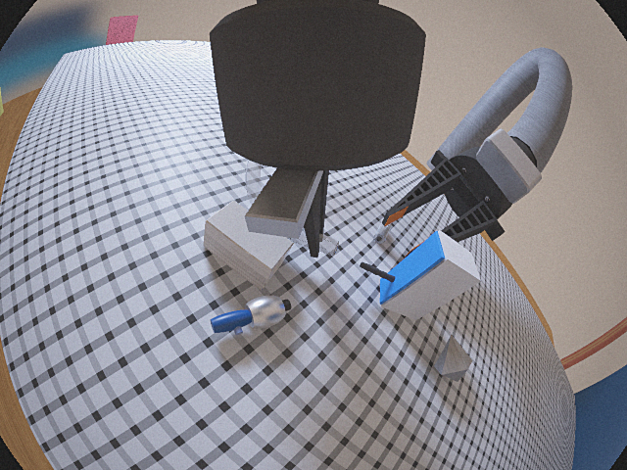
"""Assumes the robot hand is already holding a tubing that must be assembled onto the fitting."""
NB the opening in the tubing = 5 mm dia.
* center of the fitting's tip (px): (361,264)
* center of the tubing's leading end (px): (336,248)
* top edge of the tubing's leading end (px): (339,240)
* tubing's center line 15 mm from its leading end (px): (312,239)
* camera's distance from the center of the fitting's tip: 14.4 cm
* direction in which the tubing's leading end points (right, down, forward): [0.94, 0.33, 0.06]
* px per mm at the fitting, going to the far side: 0.6
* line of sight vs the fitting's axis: 67 deg
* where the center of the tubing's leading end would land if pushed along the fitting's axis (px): (364,261)
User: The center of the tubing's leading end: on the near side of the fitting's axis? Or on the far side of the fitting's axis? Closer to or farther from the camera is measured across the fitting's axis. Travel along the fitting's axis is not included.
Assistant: near side
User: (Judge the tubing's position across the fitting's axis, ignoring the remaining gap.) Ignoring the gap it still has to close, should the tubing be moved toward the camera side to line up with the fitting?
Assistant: No
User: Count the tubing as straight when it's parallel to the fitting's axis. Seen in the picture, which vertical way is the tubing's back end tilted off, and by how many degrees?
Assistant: Down, 6°
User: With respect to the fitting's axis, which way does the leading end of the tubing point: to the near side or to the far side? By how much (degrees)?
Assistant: 7 deg to the near side
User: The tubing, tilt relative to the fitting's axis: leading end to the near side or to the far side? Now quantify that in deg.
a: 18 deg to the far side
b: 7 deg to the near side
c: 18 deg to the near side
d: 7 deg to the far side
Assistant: b
